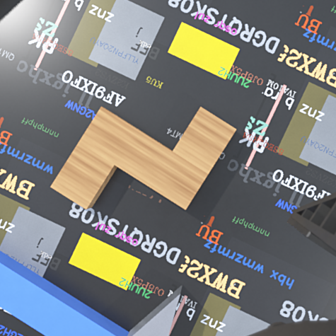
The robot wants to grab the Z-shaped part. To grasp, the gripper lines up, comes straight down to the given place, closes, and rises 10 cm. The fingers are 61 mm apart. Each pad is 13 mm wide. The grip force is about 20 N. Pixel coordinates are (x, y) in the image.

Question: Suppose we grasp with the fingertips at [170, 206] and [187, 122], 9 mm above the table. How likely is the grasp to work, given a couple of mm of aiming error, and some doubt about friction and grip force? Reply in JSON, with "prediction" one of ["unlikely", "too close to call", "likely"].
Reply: {"prediction": "unlikely"}
